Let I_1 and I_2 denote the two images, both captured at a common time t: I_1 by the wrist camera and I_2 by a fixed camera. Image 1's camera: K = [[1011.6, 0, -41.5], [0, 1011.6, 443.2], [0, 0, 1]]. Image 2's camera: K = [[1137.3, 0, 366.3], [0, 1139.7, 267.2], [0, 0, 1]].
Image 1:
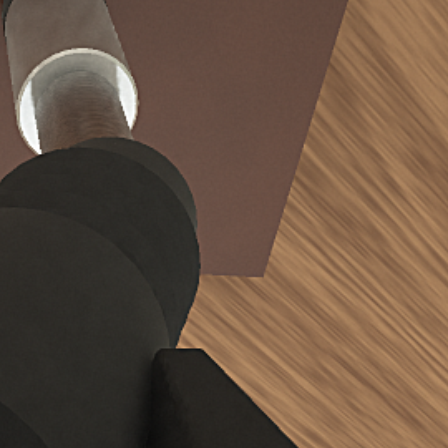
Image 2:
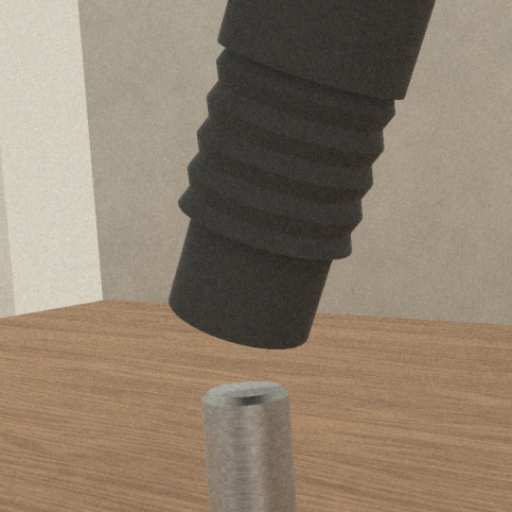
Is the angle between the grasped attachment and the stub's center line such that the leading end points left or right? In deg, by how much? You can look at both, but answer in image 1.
16° right
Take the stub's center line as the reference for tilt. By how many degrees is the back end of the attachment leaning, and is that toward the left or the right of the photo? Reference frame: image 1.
16°, toward the left.
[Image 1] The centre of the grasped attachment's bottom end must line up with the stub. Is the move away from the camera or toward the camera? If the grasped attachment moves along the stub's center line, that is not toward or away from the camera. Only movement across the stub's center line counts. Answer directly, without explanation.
away
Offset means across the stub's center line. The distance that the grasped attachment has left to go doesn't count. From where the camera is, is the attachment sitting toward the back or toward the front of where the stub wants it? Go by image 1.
front
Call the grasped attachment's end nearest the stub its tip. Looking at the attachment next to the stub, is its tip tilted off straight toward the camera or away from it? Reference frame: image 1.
Its tip is tilted off away from the camera.
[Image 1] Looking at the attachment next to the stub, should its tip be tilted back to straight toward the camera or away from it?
Its tip should be tilted back toward the camera.
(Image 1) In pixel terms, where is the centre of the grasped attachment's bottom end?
(110, 223)
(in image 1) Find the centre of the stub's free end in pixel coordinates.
(98, 195)
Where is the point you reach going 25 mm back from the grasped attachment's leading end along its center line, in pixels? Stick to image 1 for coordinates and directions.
(71, 280)
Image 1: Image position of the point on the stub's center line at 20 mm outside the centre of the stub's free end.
(113, 257)
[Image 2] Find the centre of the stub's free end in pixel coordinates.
(244, 389)
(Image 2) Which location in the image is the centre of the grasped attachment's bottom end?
(238, 318)
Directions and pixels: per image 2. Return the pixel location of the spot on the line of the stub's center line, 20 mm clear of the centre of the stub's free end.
(237, 283)
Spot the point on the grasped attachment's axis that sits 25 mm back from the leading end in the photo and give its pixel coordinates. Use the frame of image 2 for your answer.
(275, 191)
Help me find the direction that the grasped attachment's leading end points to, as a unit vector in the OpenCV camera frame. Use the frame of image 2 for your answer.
[-0.30, 0.92, 0.26]
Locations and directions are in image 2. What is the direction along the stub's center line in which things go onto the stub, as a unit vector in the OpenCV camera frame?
[0.06, 0.99, 0.11]
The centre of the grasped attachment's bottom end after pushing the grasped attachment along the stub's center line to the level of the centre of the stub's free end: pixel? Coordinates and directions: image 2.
(243, 391)
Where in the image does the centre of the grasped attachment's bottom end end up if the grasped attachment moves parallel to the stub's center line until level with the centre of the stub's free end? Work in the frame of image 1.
(99, 182)
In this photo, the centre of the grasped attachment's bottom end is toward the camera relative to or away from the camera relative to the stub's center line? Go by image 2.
toward
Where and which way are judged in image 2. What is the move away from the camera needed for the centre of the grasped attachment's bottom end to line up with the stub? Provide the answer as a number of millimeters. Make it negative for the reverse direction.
2.4
